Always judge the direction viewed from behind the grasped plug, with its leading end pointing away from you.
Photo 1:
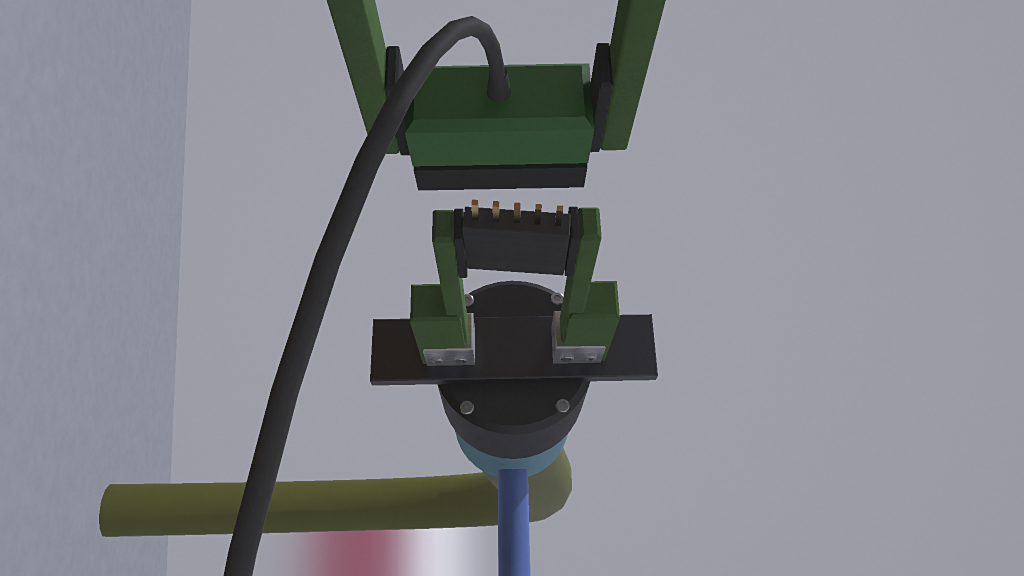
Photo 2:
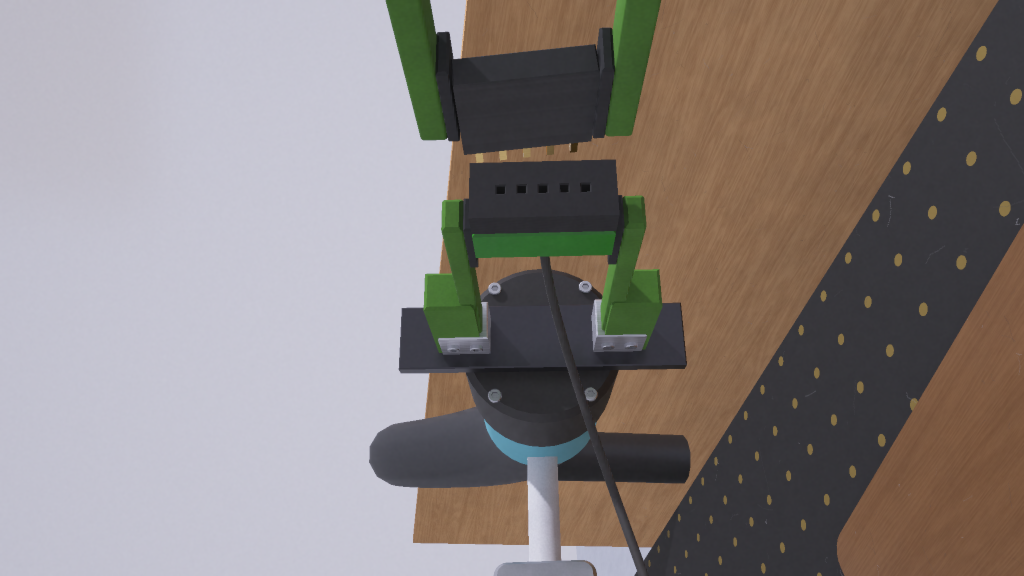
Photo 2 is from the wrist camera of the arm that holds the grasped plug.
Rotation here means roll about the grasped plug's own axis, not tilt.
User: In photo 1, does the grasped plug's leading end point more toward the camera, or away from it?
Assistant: Toward

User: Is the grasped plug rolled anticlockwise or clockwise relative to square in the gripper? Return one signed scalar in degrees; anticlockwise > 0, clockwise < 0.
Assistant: +6

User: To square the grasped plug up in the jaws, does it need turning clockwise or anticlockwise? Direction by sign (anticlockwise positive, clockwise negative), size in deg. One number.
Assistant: -6

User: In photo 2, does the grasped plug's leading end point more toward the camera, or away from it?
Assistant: Away
